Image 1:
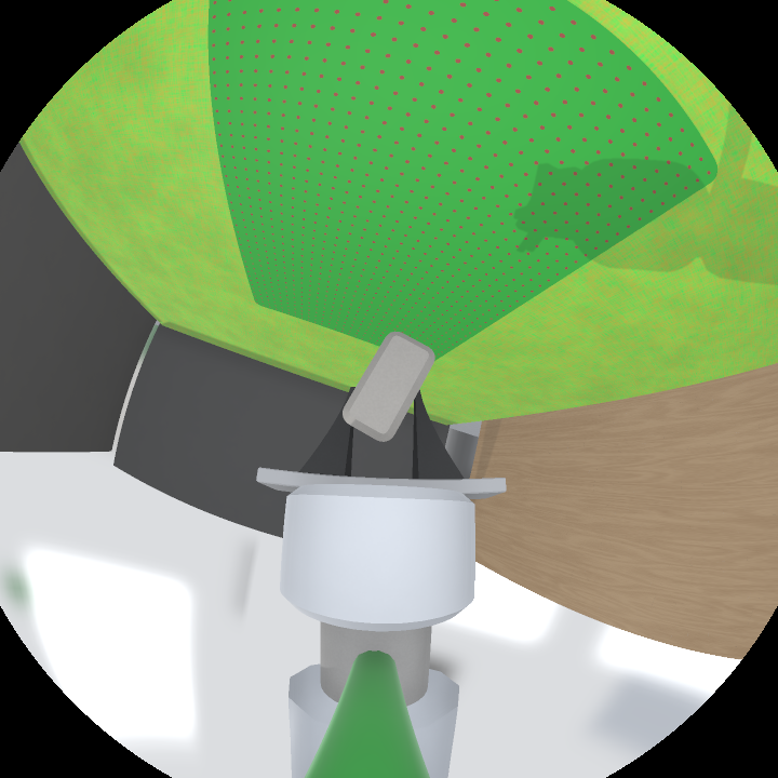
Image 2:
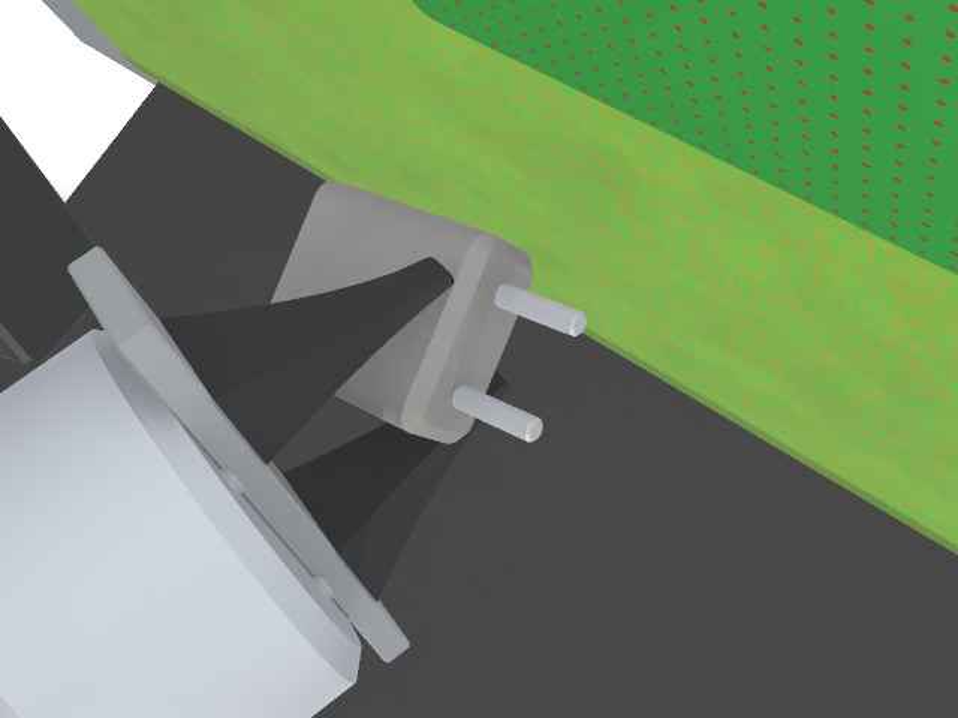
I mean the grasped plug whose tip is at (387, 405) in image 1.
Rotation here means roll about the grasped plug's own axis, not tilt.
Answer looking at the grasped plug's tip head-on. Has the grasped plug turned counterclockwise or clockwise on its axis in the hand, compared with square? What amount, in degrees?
27 degrees counterclockwise
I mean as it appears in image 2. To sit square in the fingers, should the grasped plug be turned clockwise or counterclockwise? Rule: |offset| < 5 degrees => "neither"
clockwise
